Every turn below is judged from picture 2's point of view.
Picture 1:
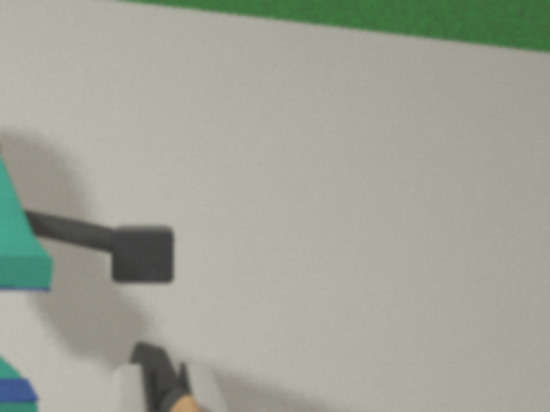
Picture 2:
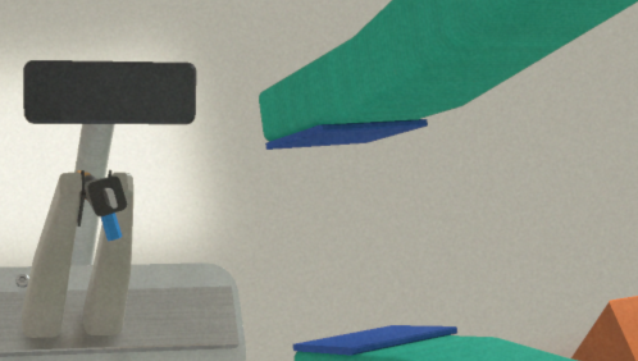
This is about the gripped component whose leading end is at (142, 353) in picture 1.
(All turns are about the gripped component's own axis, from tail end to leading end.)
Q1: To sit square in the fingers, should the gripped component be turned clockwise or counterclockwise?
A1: clockwise
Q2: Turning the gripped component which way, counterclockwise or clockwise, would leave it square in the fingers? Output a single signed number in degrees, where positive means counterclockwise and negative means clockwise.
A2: -17
